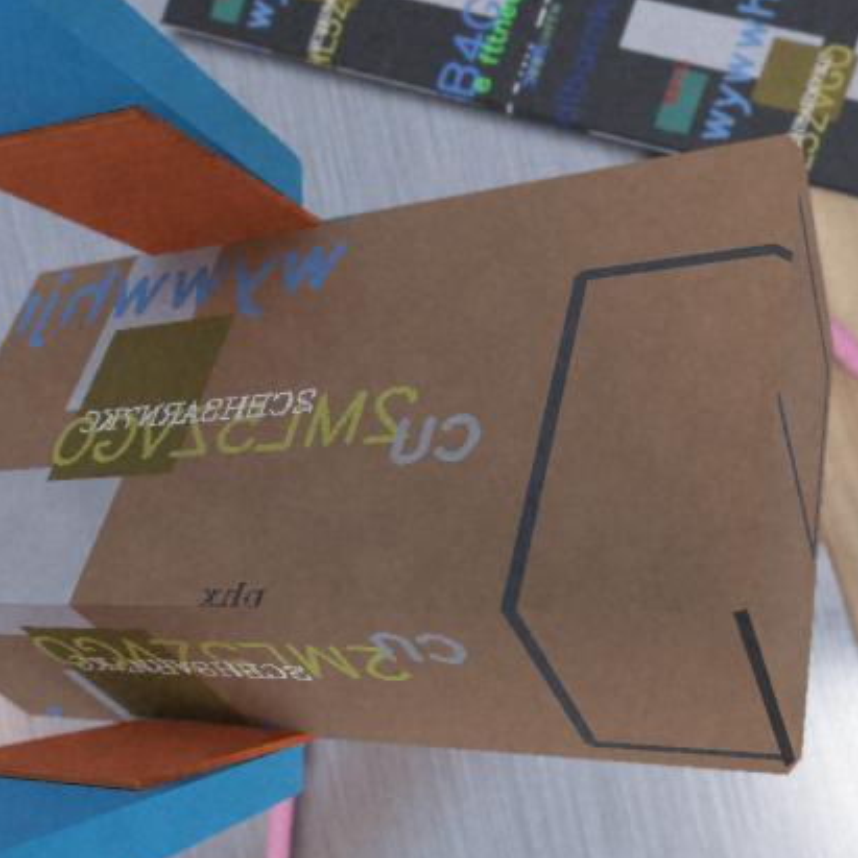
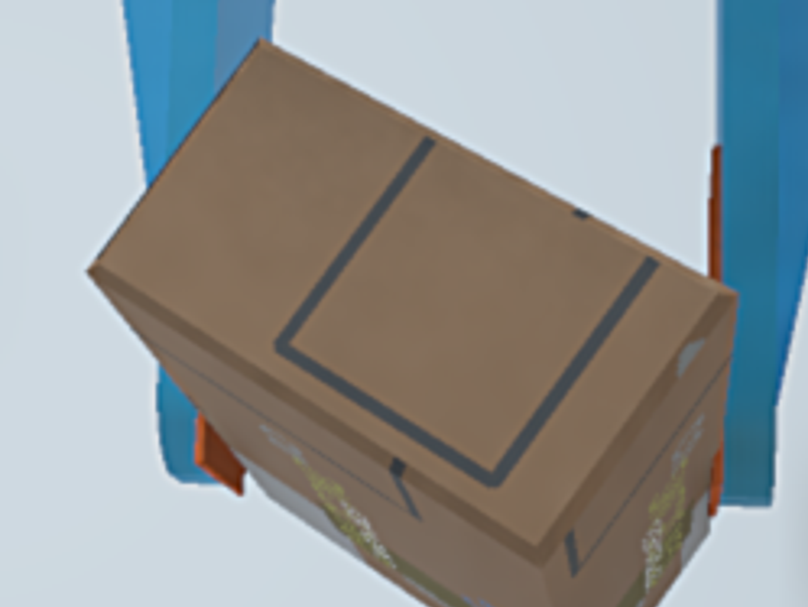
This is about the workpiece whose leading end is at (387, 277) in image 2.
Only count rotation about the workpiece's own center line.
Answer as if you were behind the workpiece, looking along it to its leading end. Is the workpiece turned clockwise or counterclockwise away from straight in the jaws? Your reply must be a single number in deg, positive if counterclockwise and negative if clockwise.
+31.9
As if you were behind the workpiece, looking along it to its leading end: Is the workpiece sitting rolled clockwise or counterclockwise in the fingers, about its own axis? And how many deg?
31.9° counterclockwise
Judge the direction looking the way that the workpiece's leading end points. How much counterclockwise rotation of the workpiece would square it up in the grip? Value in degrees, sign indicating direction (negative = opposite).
-31.9
